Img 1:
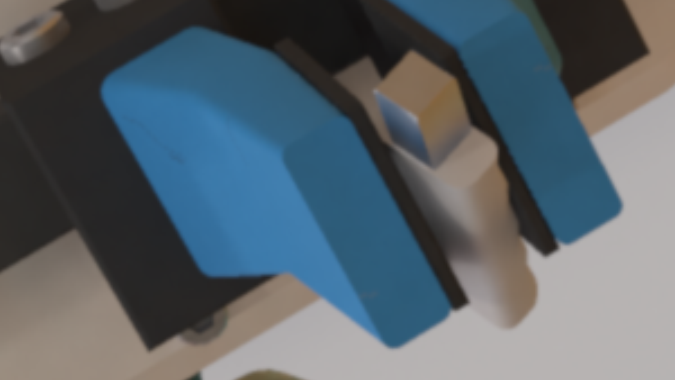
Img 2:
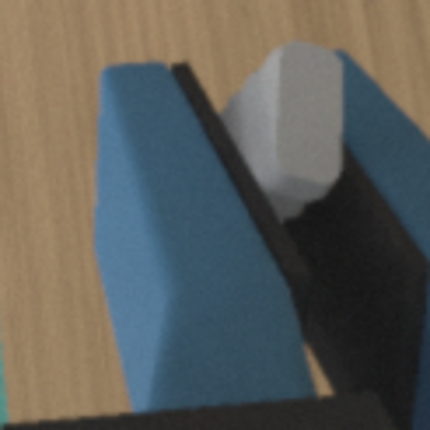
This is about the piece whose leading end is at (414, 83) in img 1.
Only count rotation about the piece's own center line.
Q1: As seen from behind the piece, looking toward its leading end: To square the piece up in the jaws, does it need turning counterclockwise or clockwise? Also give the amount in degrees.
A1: 18.8° counterclockwise

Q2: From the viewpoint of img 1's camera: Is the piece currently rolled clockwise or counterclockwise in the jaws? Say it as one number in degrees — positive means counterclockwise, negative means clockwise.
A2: 18.8
